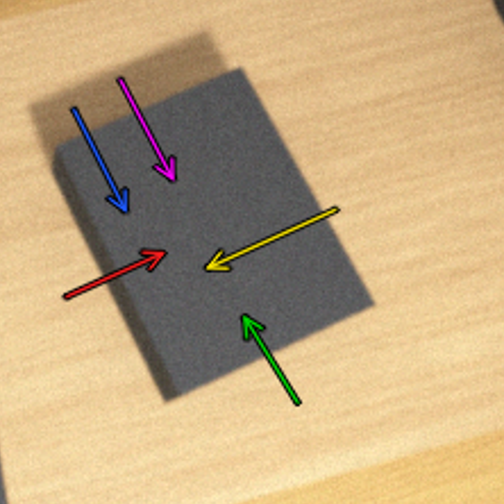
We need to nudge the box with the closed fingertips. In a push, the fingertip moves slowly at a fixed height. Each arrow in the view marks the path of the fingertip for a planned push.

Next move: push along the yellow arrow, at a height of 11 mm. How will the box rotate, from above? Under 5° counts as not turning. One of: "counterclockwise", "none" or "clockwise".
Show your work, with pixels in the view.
The push goes from [336, 209] to [208, 267].
In the view, it goes mostly left.
The center of mass is at [203, 234]. Projected to the push's height, it's at [199, 238].
The push's line passes below the center of mass.
Pushing left, below the center of mass, turns it clockwise.
Answer: clockwise
